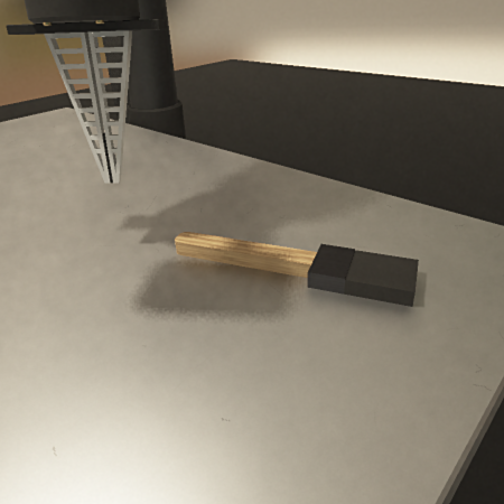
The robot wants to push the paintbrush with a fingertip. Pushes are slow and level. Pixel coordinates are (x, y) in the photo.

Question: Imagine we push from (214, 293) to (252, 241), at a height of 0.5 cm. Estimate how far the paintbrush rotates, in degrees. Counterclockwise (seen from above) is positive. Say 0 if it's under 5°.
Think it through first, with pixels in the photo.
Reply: In the photo, it goes mostly up.
The center of mass is at (308, 263).
The push's line passes left of the center of mass.
Pushing up, left of the center of mass, turns it clockwise.
Answer: -21
